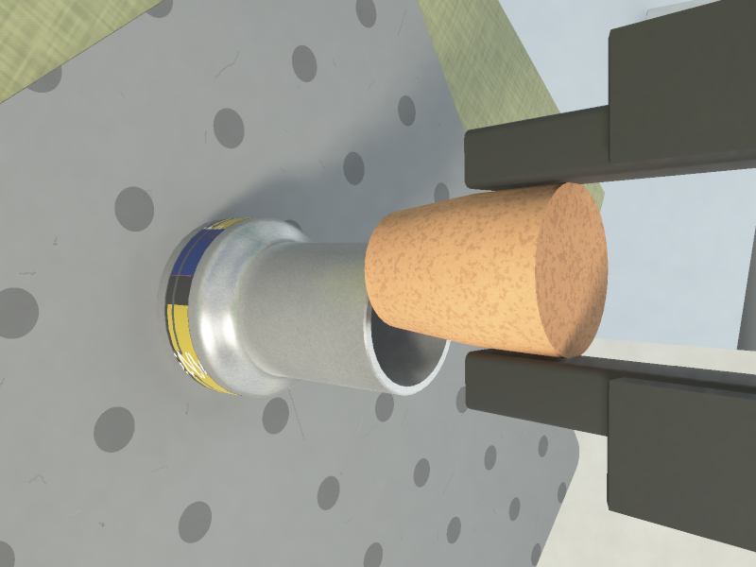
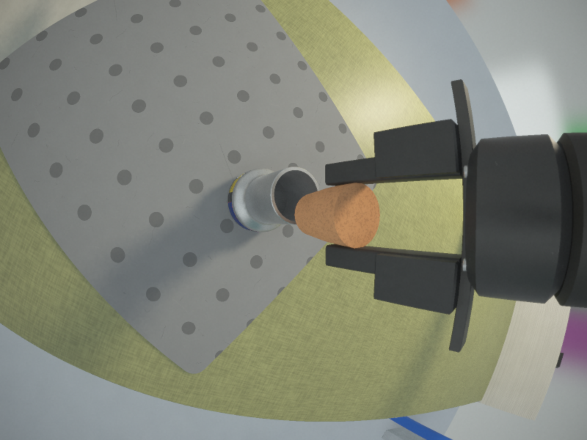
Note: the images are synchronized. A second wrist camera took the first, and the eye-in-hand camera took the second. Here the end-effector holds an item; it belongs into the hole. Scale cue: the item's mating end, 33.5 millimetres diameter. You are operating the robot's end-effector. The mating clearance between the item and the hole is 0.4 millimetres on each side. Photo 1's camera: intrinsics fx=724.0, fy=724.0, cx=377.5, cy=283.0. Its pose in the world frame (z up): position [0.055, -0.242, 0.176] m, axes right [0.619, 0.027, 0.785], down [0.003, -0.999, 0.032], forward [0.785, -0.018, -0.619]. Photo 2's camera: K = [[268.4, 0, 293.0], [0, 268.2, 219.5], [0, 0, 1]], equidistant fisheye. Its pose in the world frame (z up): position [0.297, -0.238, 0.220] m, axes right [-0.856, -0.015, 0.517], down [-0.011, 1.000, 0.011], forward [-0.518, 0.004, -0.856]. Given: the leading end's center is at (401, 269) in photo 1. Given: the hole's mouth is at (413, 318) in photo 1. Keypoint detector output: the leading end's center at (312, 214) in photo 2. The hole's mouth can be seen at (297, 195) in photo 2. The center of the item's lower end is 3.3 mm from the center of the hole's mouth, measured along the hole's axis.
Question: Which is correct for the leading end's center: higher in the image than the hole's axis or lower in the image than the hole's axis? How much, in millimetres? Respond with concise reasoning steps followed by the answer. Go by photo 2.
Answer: Leading end at (312, 214), hole at (297, 195)
Gap along the axis ≈ 3.3 mm
Pushed straight in, it lands at (309, 214)
Its miss has a component of 19.8 px toward the bottom of the picture
Scale that way ≈ 1.5 px/mm
Offset = 19.8 / 1.5 = 13.2 mm
=> 13.2 mm lower
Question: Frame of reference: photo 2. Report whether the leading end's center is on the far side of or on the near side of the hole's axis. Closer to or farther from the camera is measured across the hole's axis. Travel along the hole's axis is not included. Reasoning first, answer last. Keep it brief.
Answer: Photo 2: leading end at (312, 214), hole at (297, 195)
Photo 1: leading end at (401, 269), hole at (413, 318)
Let g be the gap along the axis, d the offset away from photo 2's camera, and s the offset downward in photo 2
s ≈ 13.2 mm
In photo 2 it looks 8.4 mm out along the axis: 0.53 g + 0.84 d - 0.06 s = 8.4
In photo 1 it looks -3.7 mm out along the axis: 0.82 g - 0.57 d - 0.1 s = -3.7
Solving: g = 3.3 mm, d = 8.9 mm
=> far side
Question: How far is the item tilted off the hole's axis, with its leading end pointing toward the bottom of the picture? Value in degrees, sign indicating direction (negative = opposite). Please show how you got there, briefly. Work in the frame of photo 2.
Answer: Leading end at (312, 214)
30 mm back along its center line: (342, 215)
If it were straight, that would be at (342, 214)
The difference has a component of 0.9 px toward the bottom of the picture
At about 1.73 px/mm, that's 0.9 / 1.73 = 0.5 mm
Its rear end leans asin(0.5 / 30) = 1° that way, so its leading end points toward the top of the picture
=> -1
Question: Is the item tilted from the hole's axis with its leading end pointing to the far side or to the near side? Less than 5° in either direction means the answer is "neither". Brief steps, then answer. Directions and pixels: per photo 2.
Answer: If it were straight, the item would be seen about 35° from end-on
It's seen about 35° from end-on
Its rear end leans 35 - 35 = 0°
=> neither
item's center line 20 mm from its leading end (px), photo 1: (474, 269)
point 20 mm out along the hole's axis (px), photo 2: (314, 193)
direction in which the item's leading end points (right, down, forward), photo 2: [-0.52, -0.03, 0.85]
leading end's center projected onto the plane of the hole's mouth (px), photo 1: (390, 269)
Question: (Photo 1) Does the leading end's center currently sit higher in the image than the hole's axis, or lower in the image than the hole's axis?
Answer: higher
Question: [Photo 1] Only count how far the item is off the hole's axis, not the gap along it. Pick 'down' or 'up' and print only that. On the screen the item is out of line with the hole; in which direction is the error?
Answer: up
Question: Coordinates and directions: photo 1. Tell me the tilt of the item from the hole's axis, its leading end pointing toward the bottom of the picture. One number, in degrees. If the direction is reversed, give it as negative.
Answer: 1
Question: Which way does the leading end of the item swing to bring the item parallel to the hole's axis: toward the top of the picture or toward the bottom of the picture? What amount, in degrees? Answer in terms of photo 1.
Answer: 1° up
